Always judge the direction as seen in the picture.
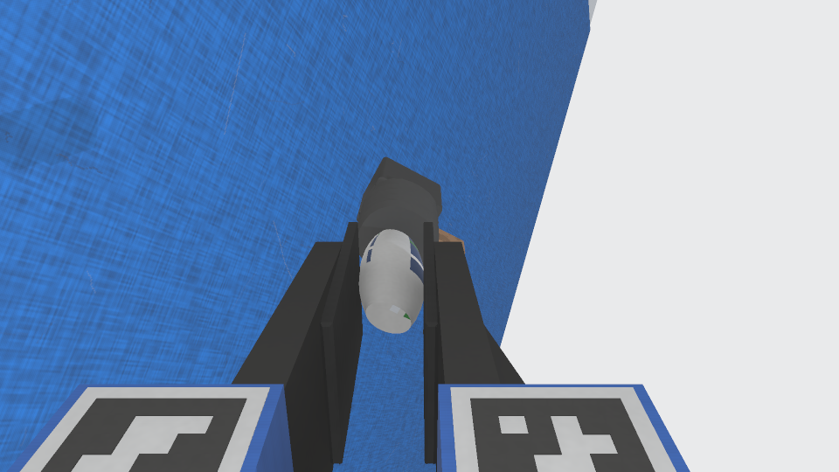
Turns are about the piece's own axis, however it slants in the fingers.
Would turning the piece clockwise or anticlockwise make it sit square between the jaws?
Anticlockwise
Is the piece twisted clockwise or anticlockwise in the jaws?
Clockwise
